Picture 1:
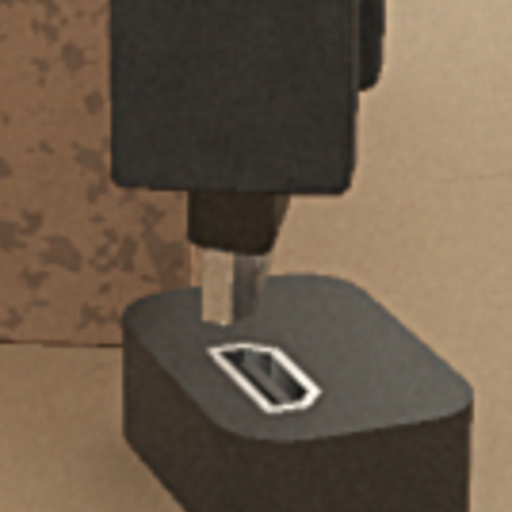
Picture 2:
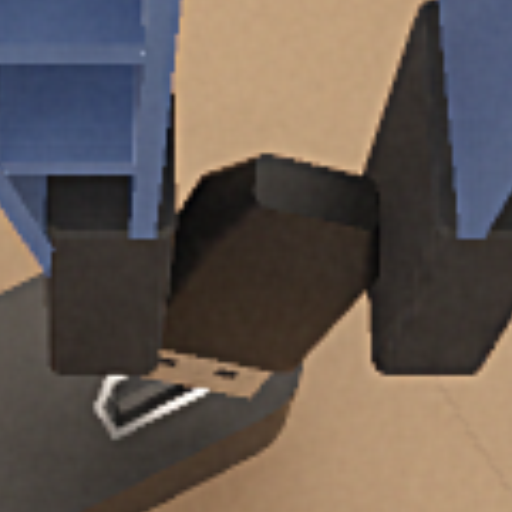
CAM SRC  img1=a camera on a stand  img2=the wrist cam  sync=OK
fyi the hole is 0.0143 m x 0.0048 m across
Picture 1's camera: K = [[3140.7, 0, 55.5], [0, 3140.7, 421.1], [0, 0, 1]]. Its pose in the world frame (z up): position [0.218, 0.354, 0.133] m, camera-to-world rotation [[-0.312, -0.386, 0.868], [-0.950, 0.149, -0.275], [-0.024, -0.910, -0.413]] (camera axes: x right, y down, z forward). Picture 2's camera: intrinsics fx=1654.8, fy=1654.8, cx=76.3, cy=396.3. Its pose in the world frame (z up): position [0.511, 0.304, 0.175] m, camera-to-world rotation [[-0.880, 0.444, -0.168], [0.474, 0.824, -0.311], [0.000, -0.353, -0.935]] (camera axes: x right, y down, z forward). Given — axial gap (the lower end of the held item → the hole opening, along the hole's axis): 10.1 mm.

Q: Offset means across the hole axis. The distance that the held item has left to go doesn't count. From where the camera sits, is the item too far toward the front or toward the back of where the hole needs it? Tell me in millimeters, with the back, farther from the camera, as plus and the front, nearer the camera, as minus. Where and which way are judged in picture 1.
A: -1 mm

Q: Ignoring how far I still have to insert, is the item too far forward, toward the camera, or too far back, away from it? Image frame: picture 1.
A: It's too far forward.

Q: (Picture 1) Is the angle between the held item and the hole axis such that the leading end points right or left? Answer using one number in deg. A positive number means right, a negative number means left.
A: -2.2

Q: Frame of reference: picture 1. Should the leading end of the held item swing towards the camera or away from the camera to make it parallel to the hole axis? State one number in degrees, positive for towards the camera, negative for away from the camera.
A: 16.1

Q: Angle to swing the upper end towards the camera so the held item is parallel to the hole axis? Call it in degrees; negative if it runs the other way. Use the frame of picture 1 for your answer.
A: -16.1

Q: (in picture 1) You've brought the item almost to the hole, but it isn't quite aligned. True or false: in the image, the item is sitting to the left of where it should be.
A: True

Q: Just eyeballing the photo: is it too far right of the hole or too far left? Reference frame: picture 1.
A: It's too far left.

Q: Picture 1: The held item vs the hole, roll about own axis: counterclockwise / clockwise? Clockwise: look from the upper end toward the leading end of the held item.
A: clockwise

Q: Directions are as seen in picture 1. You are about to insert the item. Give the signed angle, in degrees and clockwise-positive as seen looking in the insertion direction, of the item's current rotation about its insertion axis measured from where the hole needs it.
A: +33.5°
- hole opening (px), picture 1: (267, 375)
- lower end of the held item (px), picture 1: (241, 280)
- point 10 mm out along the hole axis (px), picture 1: (267, 278)
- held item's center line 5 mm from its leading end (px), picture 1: (243, 238)
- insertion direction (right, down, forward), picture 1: [0.02, 0.91, 0.41]
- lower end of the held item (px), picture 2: (182, 365)
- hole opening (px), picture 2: (165, 380)
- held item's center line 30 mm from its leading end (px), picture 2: (300, 212)
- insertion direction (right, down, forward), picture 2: [0.00, 0.35, 0.94]
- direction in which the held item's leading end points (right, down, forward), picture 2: [-0.27, 0.41, 0.87]
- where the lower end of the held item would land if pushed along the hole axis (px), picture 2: (176, 401)
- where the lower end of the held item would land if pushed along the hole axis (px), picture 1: (241, 379)

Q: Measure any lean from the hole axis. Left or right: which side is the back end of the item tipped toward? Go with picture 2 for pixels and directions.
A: Right

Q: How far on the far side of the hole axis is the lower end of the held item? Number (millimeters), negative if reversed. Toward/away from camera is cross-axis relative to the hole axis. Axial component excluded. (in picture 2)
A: -2
